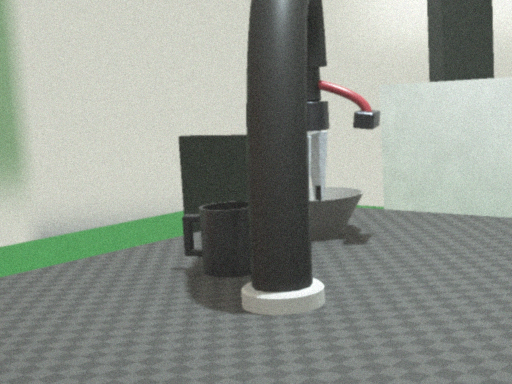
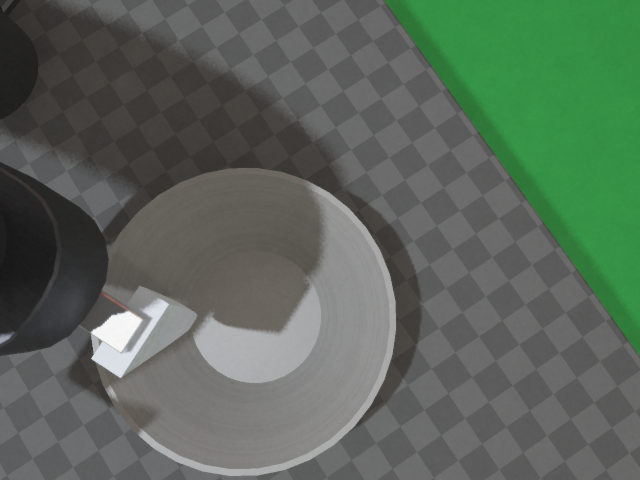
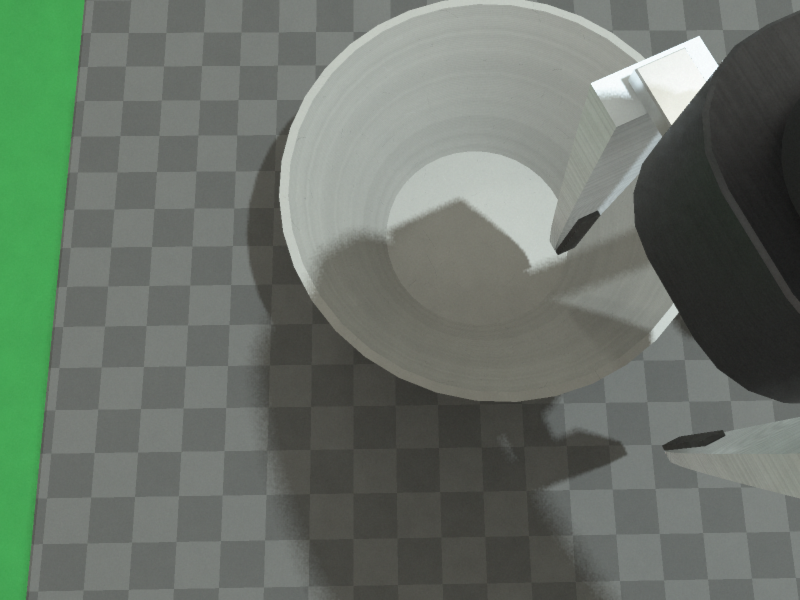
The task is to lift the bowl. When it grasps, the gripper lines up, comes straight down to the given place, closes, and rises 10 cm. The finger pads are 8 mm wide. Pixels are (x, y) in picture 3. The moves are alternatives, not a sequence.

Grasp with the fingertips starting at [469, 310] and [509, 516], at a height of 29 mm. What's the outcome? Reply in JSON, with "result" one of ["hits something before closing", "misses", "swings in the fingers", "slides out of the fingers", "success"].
{"result": "swings in the fingers"}

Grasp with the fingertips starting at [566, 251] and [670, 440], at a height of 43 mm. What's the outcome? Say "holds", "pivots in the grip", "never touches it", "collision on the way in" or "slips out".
pivots in the grip
